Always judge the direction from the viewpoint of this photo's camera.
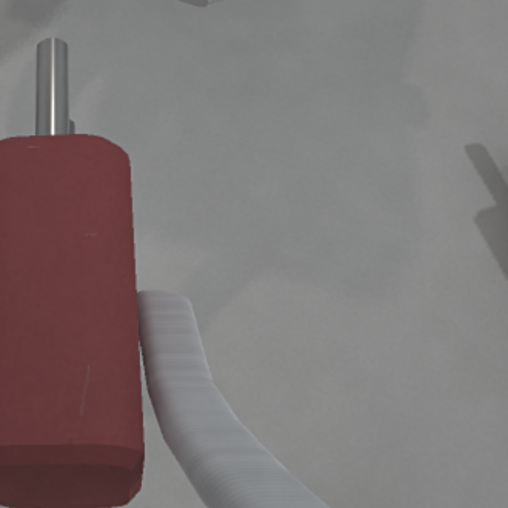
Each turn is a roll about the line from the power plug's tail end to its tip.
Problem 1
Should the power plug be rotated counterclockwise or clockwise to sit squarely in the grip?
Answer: Clockwise

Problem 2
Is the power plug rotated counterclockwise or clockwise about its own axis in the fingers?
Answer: Counterclockwise
